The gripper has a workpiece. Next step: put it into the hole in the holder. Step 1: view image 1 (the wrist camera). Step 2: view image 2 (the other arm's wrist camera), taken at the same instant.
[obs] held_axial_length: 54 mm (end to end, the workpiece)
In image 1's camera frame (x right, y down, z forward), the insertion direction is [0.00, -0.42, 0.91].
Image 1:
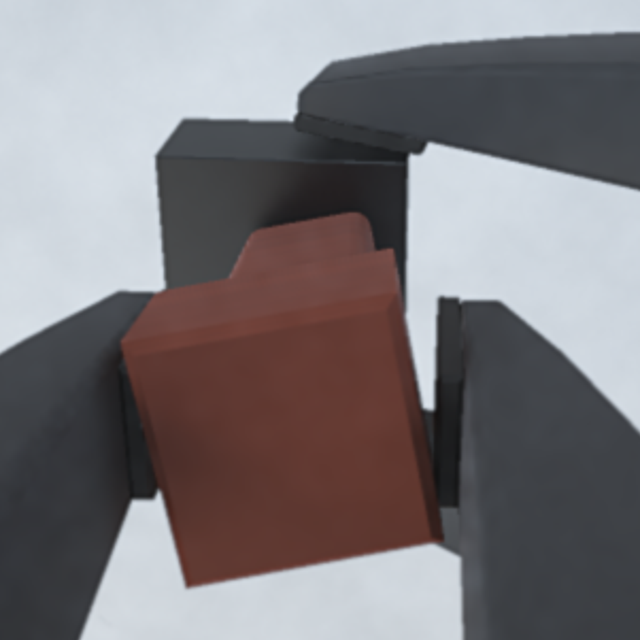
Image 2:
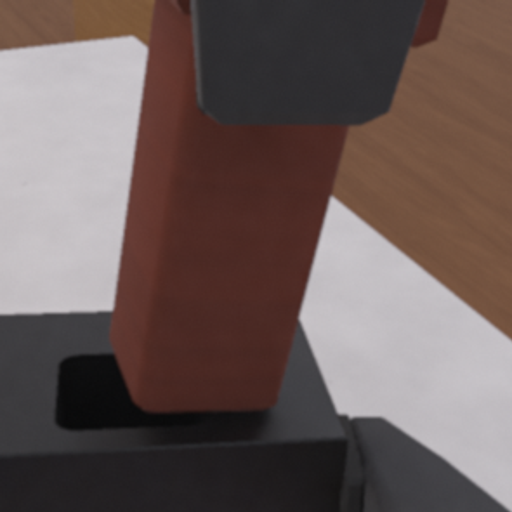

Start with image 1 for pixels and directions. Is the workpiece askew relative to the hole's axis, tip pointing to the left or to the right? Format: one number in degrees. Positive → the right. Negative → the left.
-1
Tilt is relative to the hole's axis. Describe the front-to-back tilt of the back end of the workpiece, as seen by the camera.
Leaning toward the camera
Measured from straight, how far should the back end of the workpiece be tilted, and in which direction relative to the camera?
10°, away from the camera
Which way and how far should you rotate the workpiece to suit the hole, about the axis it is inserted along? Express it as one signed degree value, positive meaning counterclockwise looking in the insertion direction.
-11°
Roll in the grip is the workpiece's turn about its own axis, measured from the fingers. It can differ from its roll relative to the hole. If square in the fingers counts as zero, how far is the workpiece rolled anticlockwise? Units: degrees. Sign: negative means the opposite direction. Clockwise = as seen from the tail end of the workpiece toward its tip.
12
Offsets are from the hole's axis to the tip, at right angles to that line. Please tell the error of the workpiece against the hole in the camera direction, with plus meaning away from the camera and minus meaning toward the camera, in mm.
-6 mm
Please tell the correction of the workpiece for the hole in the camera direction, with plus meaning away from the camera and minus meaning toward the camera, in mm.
+6 mm
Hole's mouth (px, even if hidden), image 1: (315, 318)
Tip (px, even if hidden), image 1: (318, 278)
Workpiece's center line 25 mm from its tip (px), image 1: (307, 338)
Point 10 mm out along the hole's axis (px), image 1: (307, 354)
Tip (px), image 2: (190, 375)
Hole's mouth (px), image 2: (131, 387)
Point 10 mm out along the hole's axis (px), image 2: (128, 301)
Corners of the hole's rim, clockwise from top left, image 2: (59, 355), (199, 349), (213, 424), (53, 432)
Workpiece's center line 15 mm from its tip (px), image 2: (215, 244)
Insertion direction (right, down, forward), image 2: [-0.03, 0.84, 0.54]
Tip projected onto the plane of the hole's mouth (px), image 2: (190, 388)
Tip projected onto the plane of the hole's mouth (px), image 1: (319, 273)
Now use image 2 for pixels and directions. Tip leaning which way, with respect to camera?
Away from the camera.
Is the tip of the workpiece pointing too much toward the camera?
No
